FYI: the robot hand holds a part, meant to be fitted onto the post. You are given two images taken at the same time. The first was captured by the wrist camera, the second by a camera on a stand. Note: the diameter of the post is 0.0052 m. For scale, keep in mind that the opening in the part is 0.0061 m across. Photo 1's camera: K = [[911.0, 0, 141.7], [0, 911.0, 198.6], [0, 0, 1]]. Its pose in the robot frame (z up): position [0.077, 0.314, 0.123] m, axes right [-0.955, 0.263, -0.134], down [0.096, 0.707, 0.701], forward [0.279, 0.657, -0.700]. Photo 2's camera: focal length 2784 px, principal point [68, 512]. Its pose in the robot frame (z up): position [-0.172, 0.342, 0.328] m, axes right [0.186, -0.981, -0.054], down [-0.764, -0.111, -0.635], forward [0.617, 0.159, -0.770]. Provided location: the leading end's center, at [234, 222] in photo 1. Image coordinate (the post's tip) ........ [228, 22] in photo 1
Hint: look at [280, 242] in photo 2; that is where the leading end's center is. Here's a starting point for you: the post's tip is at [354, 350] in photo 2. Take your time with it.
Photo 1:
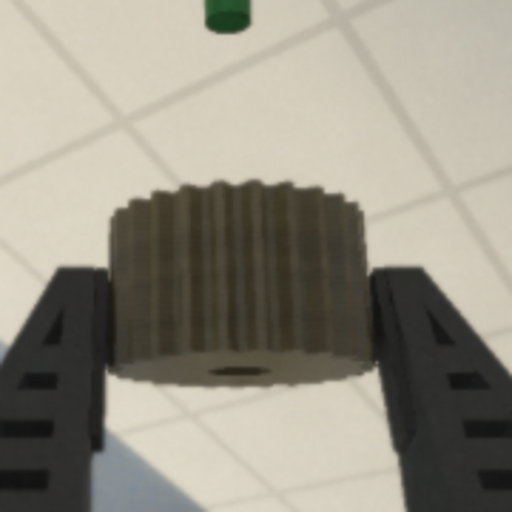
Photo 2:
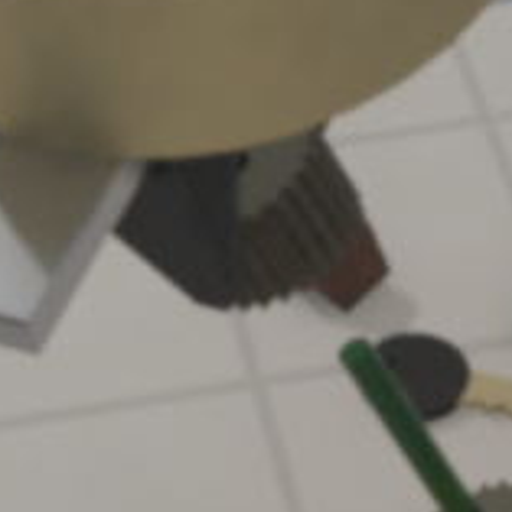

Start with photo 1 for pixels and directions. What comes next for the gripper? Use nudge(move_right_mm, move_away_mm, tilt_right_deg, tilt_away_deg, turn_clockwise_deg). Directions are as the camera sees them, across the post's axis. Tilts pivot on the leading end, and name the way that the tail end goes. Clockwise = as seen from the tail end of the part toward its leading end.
nudge(0.1, -0.4, 0, 0, 0)
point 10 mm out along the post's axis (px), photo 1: [231, 107]
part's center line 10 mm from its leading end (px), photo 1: [238, 320]
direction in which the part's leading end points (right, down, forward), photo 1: [0.00, -0.95, 0.32]
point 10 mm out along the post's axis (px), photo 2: [322, 303]
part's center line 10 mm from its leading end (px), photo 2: [246, 192]
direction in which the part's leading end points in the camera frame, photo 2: [0.49, 0.62, 0.61]
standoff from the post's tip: 23 mm
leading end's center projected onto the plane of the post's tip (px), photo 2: [352, 350]
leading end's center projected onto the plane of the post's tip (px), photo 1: [227, 24]

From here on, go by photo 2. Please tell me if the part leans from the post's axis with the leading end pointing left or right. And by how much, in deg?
0°
